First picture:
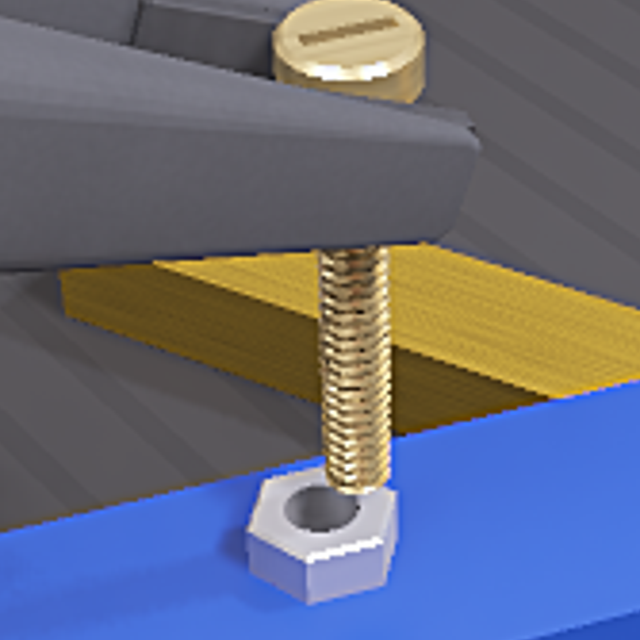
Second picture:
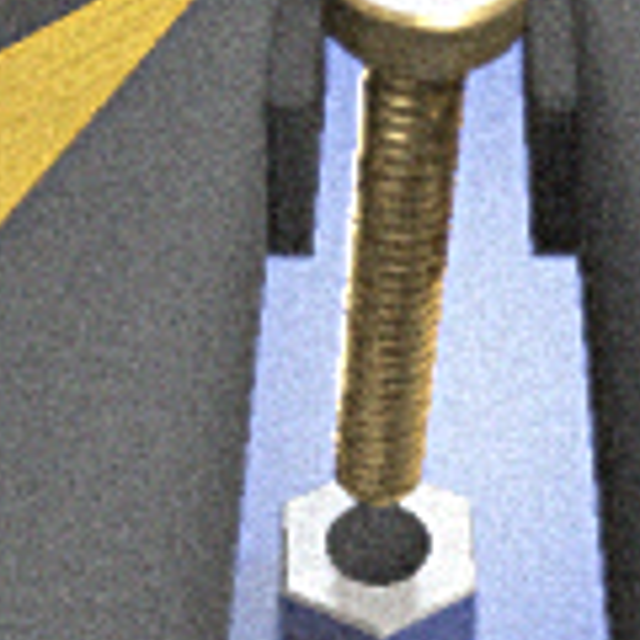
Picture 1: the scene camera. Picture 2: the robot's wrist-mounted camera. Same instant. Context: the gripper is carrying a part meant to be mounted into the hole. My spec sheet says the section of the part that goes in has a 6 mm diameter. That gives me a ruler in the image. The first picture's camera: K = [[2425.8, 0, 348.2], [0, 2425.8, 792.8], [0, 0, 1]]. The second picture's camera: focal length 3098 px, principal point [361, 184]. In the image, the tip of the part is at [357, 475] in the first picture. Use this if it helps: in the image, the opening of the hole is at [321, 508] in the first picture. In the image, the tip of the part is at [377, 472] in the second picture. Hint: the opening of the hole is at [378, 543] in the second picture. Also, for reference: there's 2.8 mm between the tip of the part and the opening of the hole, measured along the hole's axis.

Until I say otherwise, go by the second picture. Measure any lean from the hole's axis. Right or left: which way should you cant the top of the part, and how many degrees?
Left, 3 degrees
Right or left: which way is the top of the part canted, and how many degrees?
Right, 3 degrees
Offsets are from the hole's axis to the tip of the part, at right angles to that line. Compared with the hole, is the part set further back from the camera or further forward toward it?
Further back
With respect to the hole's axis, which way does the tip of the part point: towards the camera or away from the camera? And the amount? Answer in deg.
0 degrees
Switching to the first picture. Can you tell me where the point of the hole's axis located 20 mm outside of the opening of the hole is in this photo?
[311, 321]
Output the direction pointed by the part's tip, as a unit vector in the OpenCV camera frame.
[0.02, 0.66, 0.75]
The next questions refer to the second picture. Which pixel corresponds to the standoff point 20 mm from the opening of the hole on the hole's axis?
[380, 331]
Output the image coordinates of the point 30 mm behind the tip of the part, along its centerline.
[409, 135]
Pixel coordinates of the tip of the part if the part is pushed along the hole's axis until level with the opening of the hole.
[377, 500]
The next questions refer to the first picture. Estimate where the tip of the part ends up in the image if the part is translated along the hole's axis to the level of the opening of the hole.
[357, 499]
